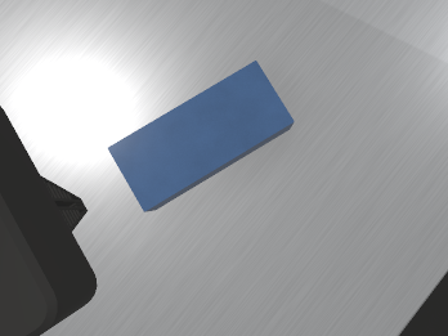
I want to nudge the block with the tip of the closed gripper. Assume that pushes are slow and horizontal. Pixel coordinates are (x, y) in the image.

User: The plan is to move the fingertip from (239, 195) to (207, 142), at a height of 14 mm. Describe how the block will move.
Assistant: It slides along with almost no turn.
